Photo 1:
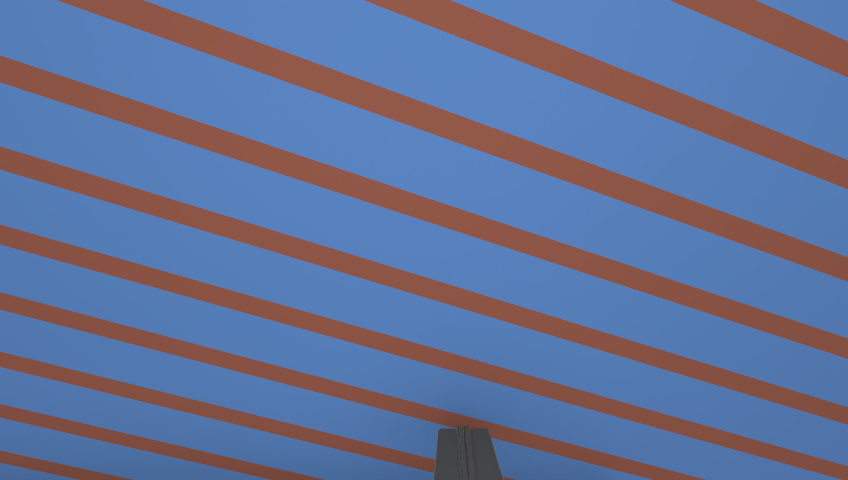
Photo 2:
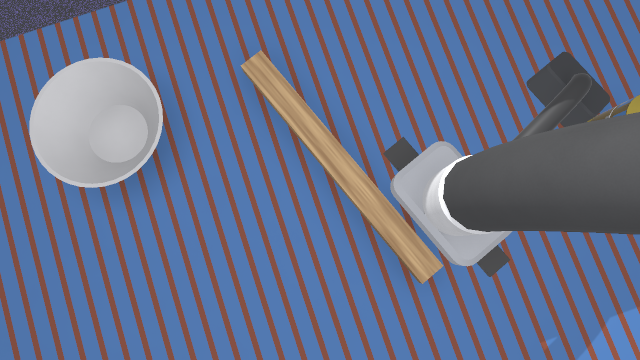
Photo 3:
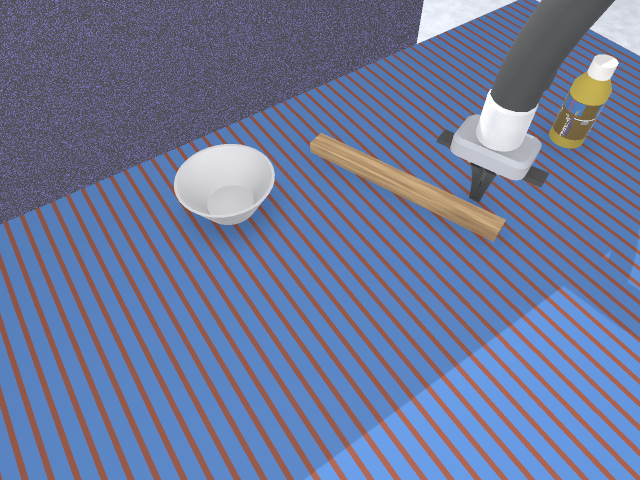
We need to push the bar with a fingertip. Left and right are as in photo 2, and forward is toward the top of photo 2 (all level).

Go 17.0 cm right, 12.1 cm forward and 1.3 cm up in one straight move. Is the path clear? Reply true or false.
false
